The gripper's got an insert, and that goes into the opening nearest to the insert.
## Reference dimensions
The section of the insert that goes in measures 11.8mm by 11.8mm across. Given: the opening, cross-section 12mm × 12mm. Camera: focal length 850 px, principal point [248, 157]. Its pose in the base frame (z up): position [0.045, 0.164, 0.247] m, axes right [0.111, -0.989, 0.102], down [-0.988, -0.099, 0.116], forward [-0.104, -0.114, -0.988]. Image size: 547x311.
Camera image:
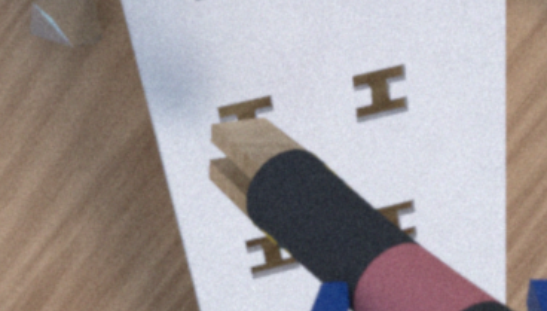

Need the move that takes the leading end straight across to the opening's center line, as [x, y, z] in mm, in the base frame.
[-1.5, -5.6, -1.5]
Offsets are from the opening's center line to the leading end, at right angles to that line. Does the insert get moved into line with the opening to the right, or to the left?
right
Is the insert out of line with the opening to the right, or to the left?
left
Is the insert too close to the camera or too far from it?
Too close
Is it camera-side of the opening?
Yes.
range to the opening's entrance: 18.5 cm
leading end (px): [235, 146]
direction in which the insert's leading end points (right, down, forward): [-0.45, -0.40, 0.80]
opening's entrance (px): [248, 125]
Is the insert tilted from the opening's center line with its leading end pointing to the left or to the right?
left
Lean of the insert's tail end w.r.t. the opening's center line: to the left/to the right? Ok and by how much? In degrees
16.8° right
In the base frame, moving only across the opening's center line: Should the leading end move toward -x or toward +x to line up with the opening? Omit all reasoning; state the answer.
-x
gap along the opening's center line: 14 mm
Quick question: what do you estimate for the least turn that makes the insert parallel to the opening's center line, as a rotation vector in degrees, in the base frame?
[-14, -6, -7]
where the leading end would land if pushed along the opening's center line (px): [224, 115]
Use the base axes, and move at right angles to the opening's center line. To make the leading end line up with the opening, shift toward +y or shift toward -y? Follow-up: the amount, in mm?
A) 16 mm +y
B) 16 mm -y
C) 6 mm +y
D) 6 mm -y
D
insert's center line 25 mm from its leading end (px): [297, 200]
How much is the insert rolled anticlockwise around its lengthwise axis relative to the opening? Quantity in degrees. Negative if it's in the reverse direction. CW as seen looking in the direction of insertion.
-15.1
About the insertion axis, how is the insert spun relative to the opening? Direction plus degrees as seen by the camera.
CW 15.1°
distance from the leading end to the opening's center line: 6 mm
